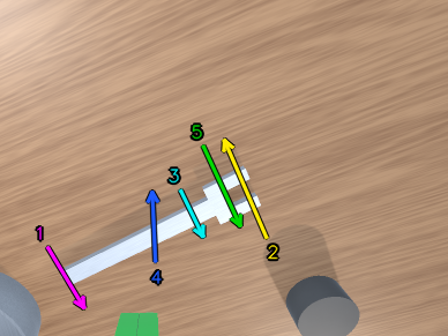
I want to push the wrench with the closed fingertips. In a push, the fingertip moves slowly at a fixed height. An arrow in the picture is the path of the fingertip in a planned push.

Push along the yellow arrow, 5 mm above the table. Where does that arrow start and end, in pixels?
From (266, 237) to (224, 140)

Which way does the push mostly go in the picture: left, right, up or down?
up

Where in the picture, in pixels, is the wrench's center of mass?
(159, 231)

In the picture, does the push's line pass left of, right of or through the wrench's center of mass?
Right of it

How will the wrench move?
It slides, and turns counterclockwise by about 30° (seen from above).
